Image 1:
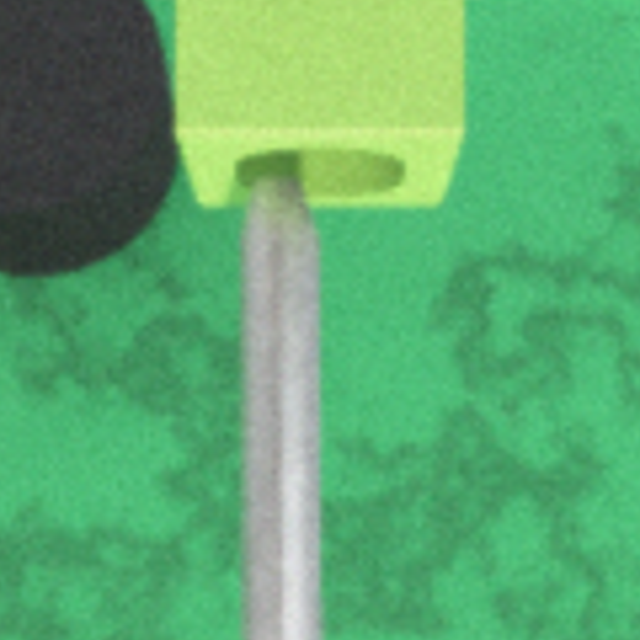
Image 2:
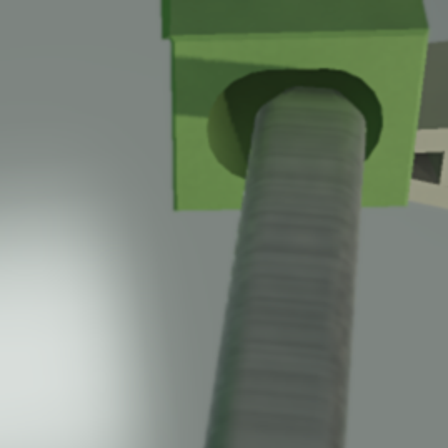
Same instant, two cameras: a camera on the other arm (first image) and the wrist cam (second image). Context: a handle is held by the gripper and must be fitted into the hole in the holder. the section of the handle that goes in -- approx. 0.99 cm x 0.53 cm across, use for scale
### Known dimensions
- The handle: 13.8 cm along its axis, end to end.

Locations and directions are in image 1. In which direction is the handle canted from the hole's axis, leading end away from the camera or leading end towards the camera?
Towards

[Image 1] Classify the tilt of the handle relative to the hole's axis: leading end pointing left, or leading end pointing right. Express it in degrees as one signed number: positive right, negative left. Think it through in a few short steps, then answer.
Leading end at (277, 182)
20 mm back along its center line: (279, 477)
If it were straight, that would be at (276, 477)
The difference has a component of 2.6 px right
At about 14.92 px/mm, that's 2.6 / 14.92 = 0.2 mm
Its tail end leans asin(0.2 / 20) = 1° that way, so its leading end points left
Final answer: -1

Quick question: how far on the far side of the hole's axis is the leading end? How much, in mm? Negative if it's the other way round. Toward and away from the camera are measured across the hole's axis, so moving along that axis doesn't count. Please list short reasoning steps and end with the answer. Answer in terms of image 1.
Image 1: leading end at (277, 182), hole at (319, 174)
Image 2: leading end at (312, 103), hole at (294, 127)
Let g be the gap along the axis, d the offset away from image 1's camera, and s the offset to the right in image 1
s ≈ -2.9 mm
In image 1 it looks 0.5 mm out along the axis: 0.98 g + 0.21 d = 0.5
In image 2 it looks 1.8 mm across the axis (right is positive): -0.99 d - 0.14 s = 1.8
Solving: g = 0.8 mm, d = -1.4 mm
Final answer: -1.4

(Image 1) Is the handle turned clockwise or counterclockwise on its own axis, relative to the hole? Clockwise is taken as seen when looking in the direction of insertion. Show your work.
Across its leading end, its midline runs from (254, 182) to (301, 182)
Matched to the hole, that would run from (254, 182) to (301, 181)
So it's rolled about 2° clockwise
Final answer: Clockwise
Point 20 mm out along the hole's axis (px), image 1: (319, 465)
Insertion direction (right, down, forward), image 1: [0.00, -0.99, 0.13]
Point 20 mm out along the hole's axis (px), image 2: (306, 254)
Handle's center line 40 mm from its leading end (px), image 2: (280, 392)
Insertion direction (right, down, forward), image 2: [0.03, -0.75, 0.66]
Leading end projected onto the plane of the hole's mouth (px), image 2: (312, 98)
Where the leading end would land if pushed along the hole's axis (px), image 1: (277, 169)

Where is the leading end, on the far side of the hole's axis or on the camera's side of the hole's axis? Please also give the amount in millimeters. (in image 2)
Camera's side, 2.6 mm

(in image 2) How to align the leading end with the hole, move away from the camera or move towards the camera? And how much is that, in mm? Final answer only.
Away, 2.6 mm
